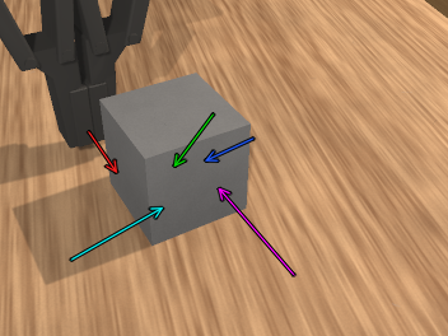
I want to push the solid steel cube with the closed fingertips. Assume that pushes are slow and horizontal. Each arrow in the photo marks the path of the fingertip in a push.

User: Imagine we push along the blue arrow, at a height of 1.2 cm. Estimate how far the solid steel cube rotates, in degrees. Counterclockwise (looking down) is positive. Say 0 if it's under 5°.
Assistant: 0
